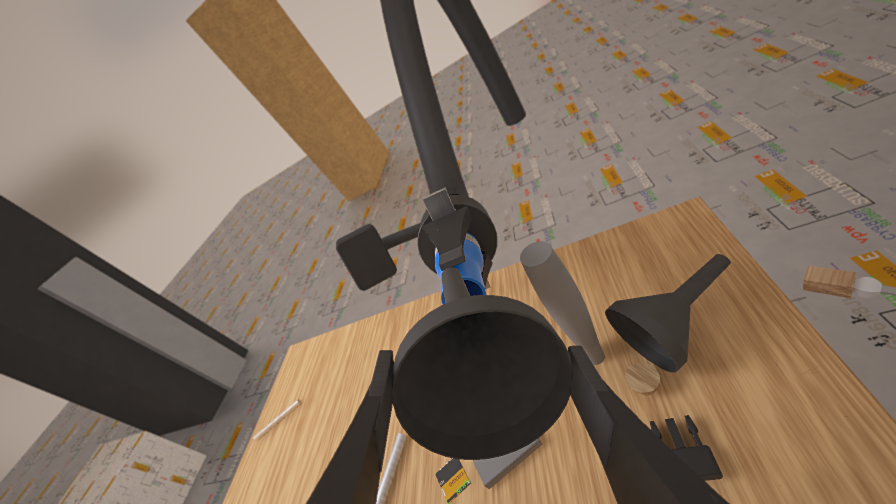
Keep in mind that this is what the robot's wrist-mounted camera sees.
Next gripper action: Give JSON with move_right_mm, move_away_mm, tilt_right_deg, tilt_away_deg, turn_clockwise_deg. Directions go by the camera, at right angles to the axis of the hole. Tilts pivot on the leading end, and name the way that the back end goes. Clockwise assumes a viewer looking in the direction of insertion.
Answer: {"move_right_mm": 6.2, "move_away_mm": 15.1, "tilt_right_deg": -5, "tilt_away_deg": -1, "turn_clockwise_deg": 0}
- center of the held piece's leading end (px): (451, 276)
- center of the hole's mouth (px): (463, 297)
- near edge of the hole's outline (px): (462, 279)
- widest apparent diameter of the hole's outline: 40 px
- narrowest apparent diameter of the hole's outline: 35 px
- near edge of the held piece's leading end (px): (450, 267)
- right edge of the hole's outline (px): (483, 295)
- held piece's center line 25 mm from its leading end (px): (456, 296)
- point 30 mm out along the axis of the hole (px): (467, 324)
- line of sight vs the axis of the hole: 28°
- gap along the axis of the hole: 0.7 mm
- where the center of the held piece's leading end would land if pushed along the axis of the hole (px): (451, 276)
